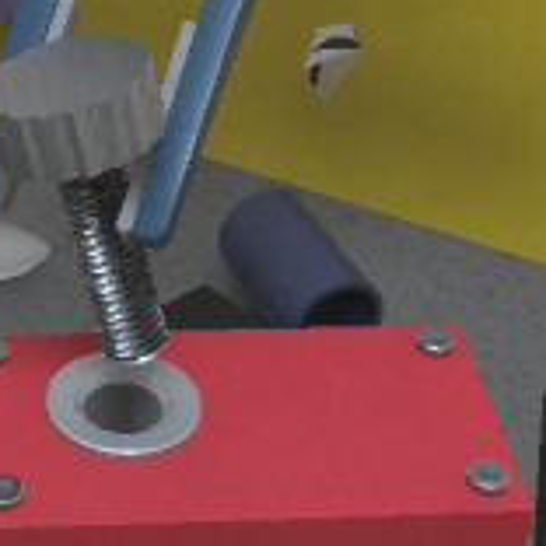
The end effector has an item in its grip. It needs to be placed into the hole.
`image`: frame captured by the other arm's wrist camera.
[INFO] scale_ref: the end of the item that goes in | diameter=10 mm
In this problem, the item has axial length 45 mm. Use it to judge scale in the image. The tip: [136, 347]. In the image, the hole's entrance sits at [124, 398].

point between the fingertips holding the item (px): [60, 222]
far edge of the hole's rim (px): [126, 373]
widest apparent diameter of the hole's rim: 80 px
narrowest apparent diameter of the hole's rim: 52 px
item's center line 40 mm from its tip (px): [72, 104]
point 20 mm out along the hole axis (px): [133, 289]
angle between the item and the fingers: 58 degrees
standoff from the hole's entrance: 6.4 mm
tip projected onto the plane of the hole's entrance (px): [133, 381]

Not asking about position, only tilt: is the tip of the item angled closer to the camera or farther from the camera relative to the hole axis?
closer

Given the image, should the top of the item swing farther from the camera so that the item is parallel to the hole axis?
no

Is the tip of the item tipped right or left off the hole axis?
right

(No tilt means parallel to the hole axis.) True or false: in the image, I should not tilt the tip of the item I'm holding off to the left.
False

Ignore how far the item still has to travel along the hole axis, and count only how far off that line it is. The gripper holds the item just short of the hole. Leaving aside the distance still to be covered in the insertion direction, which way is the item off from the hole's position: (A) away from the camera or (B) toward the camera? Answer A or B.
A
